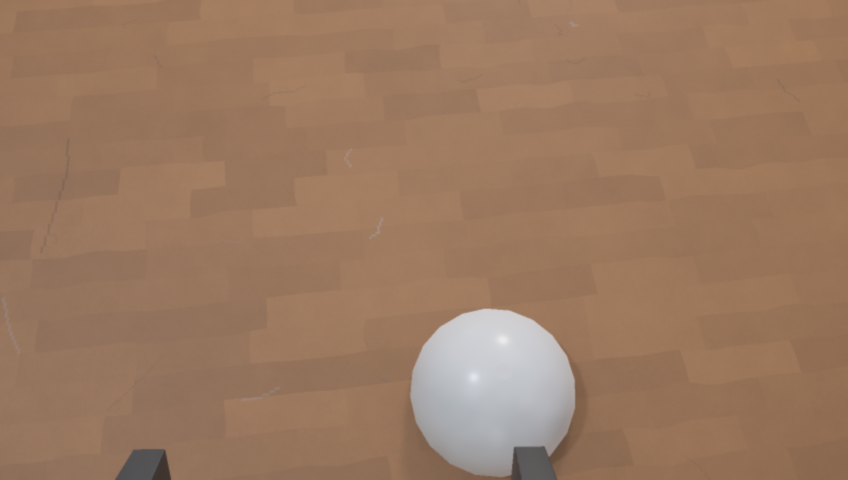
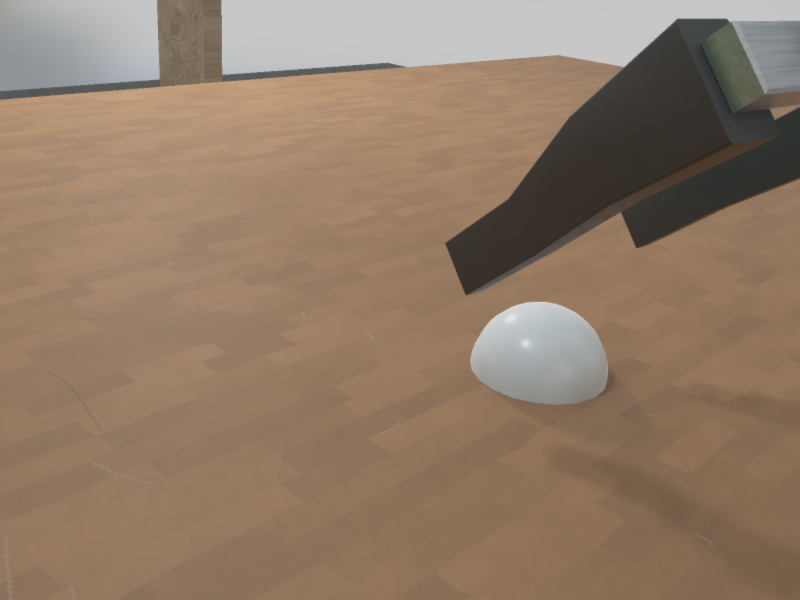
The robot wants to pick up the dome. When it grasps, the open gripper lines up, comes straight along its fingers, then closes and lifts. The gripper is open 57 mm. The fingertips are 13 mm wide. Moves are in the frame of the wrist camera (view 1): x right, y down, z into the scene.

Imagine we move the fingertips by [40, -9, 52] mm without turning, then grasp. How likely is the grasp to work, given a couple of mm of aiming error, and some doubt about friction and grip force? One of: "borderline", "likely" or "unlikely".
borderline

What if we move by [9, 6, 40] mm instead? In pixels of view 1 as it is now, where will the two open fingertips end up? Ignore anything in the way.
[278, 442] and [529, 440]
